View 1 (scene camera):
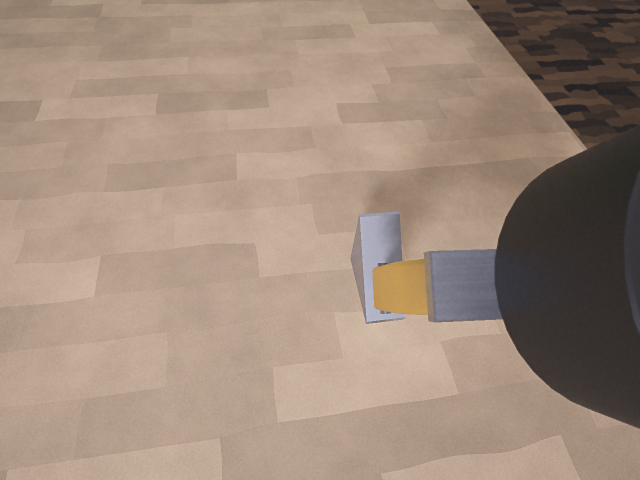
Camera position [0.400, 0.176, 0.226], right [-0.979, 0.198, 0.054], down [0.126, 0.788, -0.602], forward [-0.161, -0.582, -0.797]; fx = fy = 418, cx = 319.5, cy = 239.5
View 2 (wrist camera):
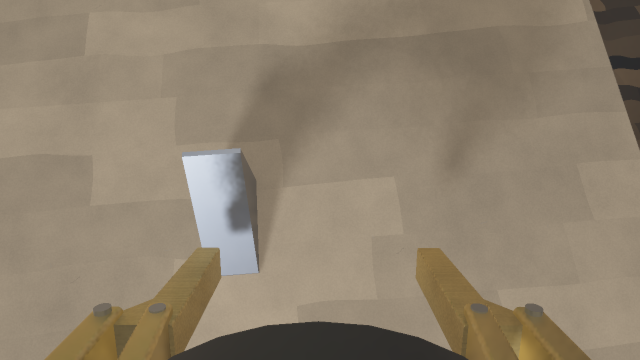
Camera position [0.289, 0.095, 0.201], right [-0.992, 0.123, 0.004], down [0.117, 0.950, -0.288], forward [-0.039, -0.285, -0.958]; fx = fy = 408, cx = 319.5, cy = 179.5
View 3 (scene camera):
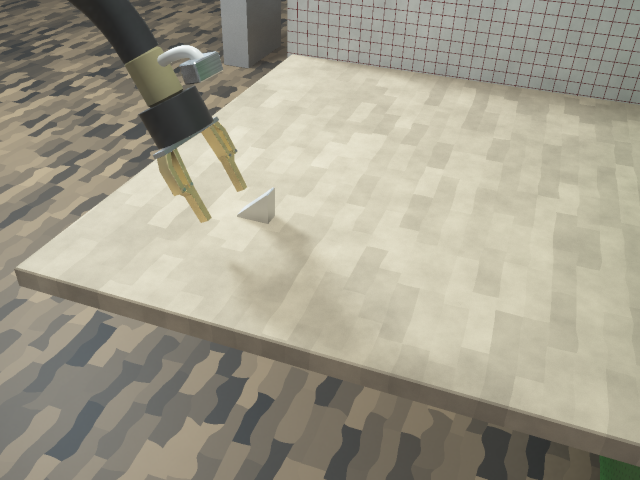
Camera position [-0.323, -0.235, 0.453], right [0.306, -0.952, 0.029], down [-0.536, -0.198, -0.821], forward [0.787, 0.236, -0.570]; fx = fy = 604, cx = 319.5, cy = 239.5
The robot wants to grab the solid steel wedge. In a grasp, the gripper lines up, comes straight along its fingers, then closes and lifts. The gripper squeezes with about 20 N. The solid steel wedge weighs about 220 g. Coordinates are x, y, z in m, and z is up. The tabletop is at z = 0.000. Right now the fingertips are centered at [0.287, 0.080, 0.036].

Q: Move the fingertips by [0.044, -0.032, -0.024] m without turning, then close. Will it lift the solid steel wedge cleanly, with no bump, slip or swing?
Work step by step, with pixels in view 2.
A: Open fingertips: [134, 211] and [299, 211]
Their height above the table: 0.012 m
Way in: clear.
The fingers overlap it by 0.015 m from their tips.
Width at the pads: 0.023 m
Once gripped, the pads press on it head-on.
Weight: about 220 g
Center of mass: [227, 206]
The pads can hold that.
Answer: Yes.

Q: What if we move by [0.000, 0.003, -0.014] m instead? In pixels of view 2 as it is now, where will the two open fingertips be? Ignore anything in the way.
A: [228, 272] and [409, 273]

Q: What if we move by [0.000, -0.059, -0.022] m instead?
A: [224, 146] and [383, 146]

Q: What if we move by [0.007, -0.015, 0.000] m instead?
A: [200, 227] and [391, 227]
